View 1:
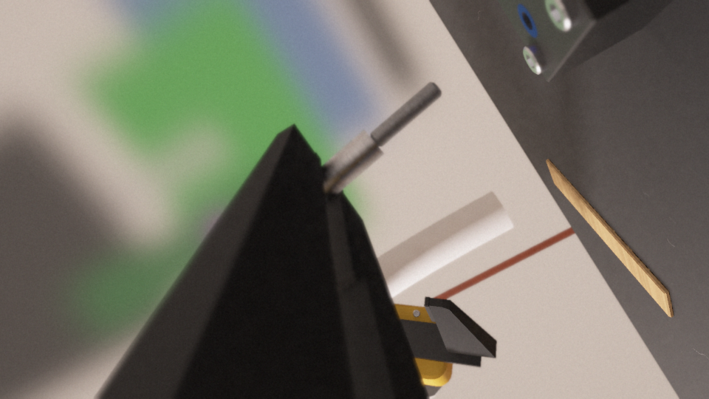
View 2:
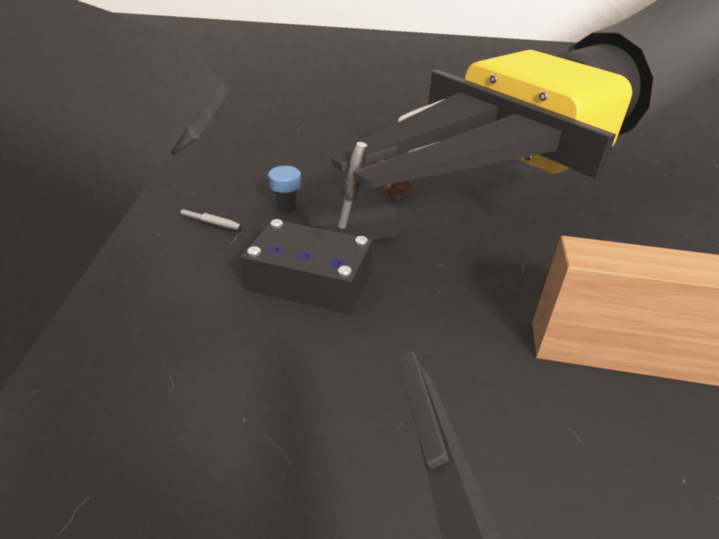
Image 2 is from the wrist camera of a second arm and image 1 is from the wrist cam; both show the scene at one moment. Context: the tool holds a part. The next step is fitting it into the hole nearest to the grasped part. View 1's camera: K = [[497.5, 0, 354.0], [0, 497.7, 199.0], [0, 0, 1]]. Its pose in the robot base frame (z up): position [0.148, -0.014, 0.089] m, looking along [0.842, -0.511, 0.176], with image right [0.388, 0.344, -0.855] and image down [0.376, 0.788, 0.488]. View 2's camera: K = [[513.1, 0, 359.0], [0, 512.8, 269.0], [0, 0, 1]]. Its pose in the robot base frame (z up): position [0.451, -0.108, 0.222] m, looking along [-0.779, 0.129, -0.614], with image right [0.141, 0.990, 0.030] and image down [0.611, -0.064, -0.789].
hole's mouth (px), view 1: (527, 20)
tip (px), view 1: (437, 87)
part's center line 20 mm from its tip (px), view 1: (367, 147)
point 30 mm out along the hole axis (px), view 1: (403, 95)
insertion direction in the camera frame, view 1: [0.86, -0.49, -0.18]
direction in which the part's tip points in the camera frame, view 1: [0.76, -0.64, -0.11]
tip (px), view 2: (341, 227)
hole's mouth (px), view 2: (336, 262)
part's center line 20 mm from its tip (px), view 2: (349, 193)
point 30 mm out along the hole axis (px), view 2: (336, 214)
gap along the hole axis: 22.7 mm
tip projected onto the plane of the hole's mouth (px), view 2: (341, 263)
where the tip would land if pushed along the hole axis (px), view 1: (533, 30)
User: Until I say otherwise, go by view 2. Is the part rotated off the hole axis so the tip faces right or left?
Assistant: left
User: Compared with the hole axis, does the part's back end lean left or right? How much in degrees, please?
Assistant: 11.1° right
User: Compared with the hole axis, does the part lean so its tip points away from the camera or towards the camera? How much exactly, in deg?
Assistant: 0.9° away
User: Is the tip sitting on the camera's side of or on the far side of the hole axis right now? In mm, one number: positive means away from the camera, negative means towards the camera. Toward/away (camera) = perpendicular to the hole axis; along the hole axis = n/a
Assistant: -0.5
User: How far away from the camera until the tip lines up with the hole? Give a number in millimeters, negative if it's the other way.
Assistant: 0.5
